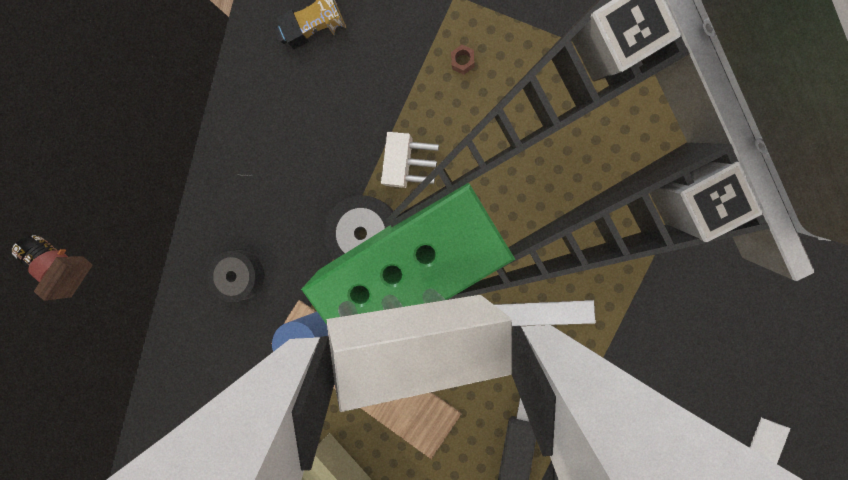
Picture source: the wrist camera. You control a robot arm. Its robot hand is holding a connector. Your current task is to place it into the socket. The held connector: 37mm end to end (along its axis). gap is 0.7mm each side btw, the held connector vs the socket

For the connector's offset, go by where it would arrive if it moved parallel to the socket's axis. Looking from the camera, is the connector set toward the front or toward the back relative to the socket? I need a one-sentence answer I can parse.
It is set toward the back.
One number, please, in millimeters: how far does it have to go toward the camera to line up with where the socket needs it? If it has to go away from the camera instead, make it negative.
+5 mm
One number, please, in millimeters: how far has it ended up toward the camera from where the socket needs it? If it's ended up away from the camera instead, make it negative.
-5 mm
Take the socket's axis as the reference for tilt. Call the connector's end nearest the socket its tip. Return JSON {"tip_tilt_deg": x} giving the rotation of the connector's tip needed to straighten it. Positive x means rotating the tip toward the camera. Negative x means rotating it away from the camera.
{"tip_tilt_deg": 5}
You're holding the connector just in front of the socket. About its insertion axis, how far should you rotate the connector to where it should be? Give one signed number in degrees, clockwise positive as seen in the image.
-29°
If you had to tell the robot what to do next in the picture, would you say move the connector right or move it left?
I'd say move it left.
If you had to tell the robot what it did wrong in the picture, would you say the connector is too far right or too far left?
I'd say it's too far right.
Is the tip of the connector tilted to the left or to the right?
The tip is tilted to the left.
